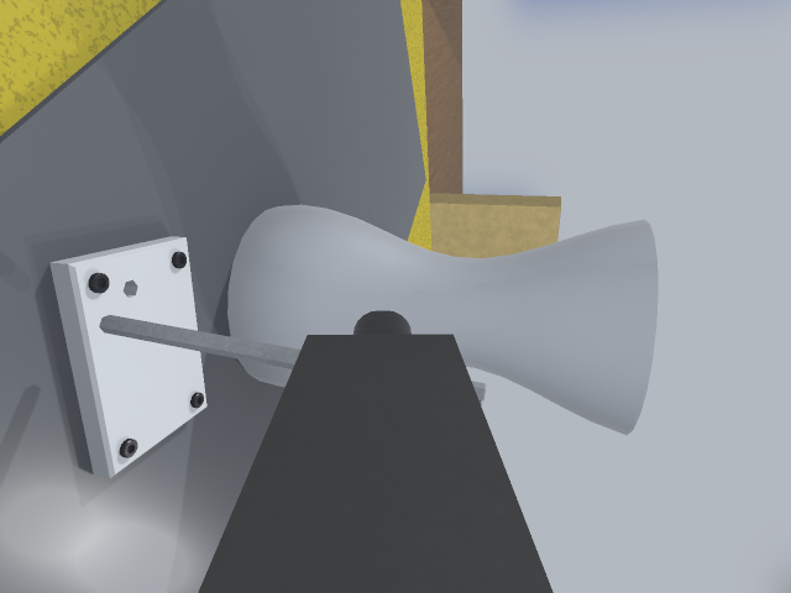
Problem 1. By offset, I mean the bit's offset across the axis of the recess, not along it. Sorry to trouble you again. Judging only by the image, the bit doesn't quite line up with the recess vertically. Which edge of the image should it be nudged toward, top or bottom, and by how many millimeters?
Top, 8.7 mm
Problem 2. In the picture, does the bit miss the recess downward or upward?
It misses downward in the picture.
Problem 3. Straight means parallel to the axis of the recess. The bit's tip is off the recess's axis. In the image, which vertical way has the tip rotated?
Up
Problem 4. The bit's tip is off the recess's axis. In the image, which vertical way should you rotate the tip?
Down
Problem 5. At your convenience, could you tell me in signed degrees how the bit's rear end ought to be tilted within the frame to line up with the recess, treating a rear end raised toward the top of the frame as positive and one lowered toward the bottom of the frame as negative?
+3°
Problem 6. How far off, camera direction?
11.2 mm too close to the camera.
